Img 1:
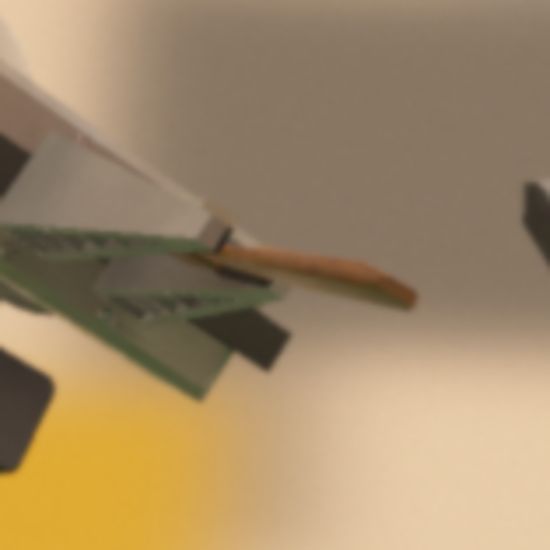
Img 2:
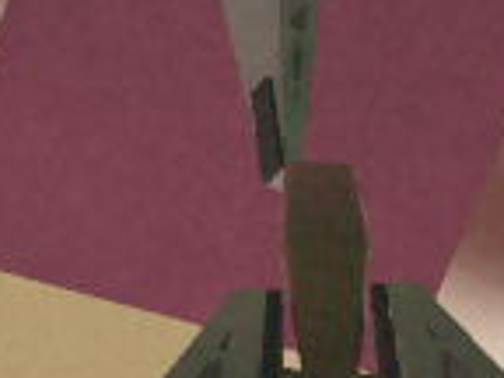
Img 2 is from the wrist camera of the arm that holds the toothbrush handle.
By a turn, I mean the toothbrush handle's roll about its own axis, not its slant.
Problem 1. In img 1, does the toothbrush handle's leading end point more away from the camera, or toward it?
toward
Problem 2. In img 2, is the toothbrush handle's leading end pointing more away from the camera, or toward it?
away
